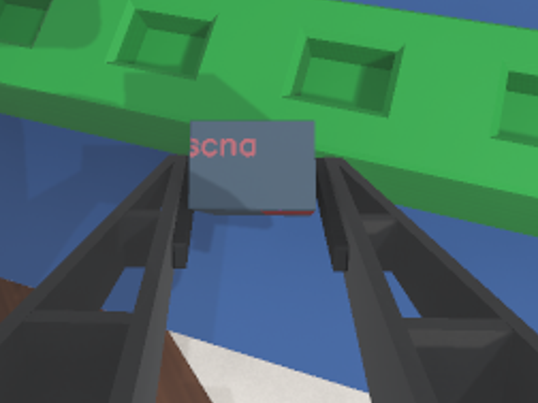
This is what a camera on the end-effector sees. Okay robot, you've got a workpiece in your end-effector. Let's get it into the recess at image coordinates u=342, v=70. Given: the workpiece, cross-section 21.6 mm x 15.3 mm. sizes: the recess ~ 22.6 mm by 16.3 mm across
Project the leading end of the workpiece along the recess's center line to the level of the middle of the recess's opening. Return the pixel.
(265, 186)
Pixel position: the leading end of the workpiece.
(262, 181)
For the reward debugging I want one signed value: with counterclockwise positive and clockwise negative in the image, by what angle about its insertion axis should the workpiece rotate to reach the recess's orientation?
-14°
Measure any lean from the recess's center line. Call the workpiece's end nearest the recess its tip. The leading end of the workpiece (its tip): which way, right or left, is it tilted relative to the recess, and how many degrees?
Left, 3°
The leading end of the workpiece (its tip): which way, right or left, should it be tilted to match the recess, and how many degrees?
Right, 3°
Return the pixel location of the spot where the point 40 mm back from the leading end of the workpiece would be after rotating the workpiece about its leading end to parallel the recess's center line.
(224, 116)
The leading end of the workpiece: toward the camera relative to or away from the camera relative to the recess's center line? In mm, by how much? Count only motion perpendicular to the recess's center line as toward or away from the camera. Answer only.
Toward, 22.7 mm
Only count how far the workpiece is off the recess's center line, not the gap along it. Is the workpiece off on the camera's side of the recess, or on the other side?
the camera's side
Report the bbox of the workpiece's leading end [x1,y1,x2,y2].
[214, 148, 310, 216]
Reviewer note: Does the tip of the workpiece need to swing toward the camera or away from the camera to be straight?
The tip needs to swing 14° toward the camera.
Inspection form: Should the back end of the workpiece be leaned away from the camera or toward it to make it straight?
The back end should be leaned 14° away from the camera.
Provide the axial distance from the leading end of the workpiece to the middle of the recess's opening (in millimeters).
4.1 mm
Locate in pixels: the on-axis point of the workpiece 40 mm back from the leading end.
(251, 164)
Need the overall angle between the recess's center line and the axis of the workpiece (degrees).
14°
